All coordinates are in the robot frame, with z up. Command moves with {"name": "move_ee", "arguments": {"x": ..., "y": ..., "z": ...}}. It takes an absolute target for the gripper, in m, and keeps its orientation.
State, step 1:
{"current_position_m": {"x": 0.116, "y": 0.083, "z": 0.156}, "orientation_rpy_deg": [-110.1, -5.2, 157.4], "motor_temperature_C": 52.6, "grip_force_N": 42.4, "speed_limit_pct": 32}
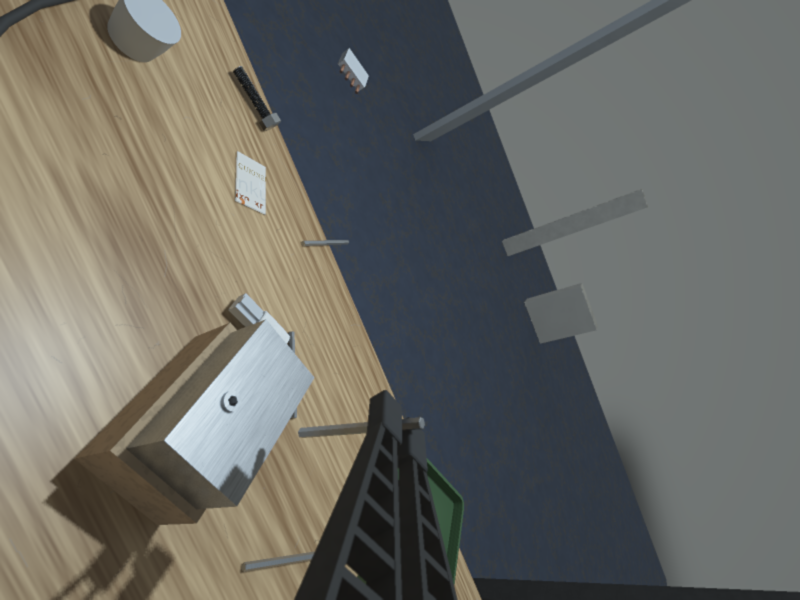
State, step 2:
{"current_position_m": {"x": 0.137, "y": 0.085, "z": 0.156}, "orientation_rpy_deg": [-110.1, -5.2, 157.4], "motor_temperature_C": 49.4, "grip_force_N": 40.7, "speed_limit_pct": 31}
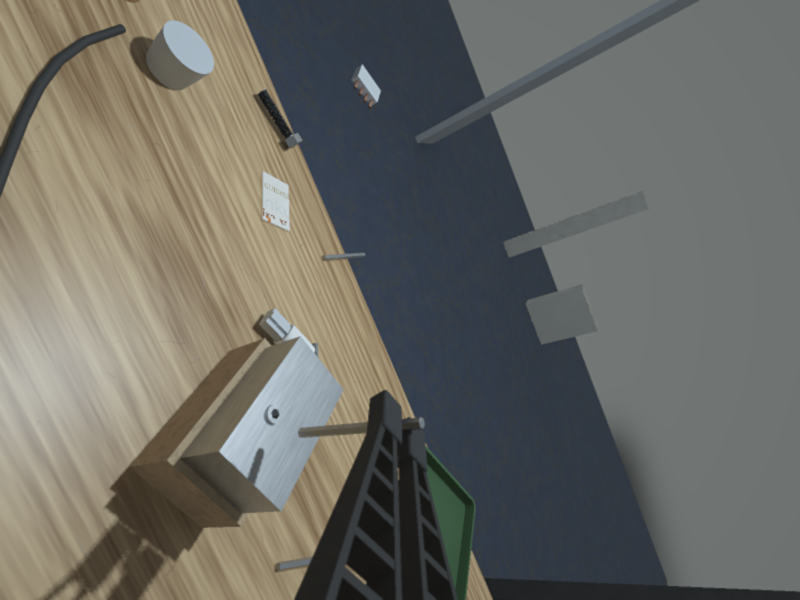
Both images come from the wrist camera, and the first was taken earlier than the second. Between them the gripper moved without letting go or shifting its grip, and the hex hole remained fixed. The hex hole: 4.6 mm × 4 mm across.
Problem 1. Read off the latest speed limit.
31%

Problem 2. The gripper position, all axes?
{"x": 0.137, "y": 0.085, "z": 0.156}

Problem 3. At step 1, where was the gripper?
{"x": 0.116, "y": 0.083, "z": 0.156}

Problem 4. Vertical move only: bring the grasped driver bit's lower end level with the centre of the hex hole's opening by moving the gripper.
{"name": "move_ee", "arguments": {"x": 0.137, "y": 0.085, "z": 0.139}}

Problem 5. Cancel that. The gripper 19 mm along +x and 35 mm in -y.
{"name": "move_ee", "arguments": {"x": 0.156, "y": 0.050, "z": 0.156}}
